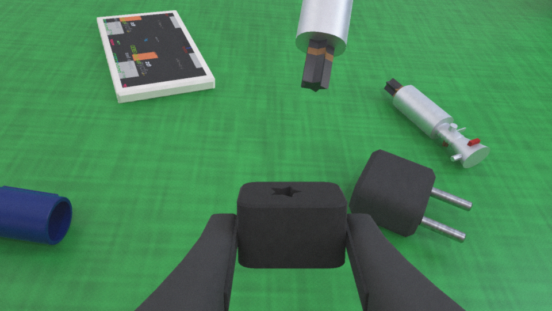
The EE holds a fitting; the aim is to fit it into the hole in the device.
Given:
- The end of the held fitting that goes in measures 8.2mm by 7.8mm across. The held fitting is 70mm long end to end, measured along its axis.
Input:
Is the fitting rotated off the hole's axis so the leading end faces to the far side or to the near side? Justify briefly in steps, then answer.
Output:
If it were straight, the fitting would be seen about 86° from end-on
It's seen about 114° from end-on
Its back end leans 114 - 86 = 28° to the far side, so its leading end points to the near side
So: Near side
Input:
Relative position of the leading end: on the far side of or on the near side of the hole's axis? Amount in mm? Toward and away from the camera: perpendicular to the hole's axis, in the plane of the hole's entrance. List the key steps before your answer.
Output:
Leading end at (313, 86), hole at (285, 191)
Gap along the axis ≈ 24.7 mm
Pushed straight in, it lands at (311, 169)
Its miss has a component of 21.8 px to the far side
Scale that way ≈ 1.07 px/mm
Offset = 21.8 / 1.07 = 20.4 mm
So: 20.4 mm to the far side
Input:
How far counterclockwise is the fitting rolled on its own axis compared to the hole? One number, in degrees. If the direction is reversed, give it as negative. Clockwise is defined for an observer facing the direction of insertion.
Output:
0
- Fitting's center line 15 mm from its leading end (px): (321, 39)
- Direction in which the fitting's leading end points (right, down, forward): [-0.18, 0.95, -0.24]
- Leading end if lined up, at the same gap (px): (286, 93)
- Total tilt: 29°
